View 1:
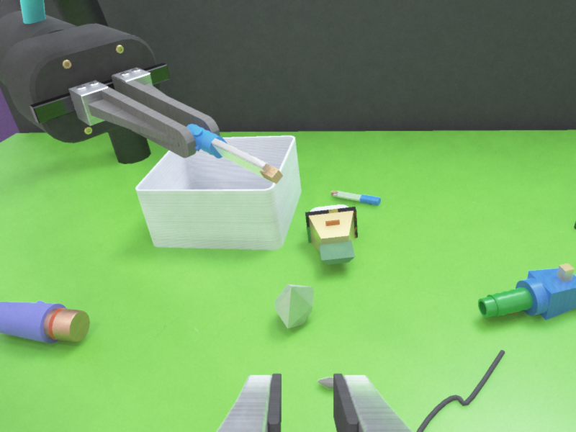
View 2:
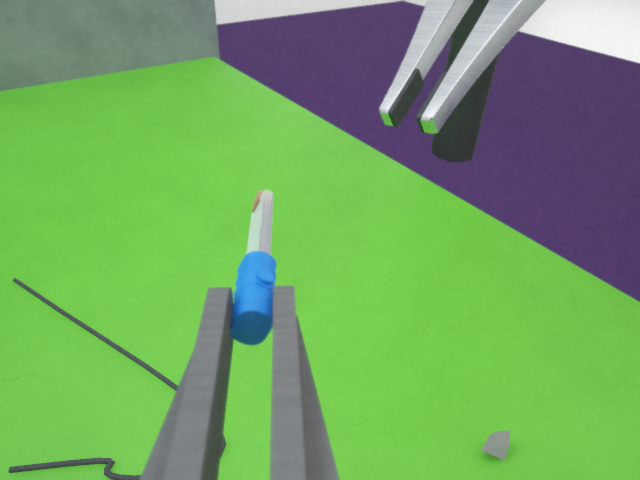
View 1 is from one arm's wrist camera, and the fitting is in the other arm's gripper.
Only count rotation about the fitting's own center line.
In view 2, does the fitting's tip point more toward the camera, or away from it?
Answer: Away
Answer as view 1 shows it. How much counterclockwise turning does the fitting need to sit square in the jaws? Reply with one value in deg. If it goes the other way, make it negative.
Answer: -28
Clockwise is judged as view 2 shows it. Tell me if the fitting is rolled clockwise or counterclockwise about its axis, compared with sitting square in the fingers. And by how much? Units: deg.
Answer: Clockwise, 28°
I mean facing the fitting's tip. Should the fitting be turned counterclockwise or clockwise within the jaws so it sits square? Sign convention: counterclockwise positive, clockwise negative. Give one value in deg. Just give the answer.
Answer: -28
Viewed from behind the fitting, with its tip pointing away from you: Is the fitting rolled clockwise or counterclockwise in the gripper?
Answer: Clockwise
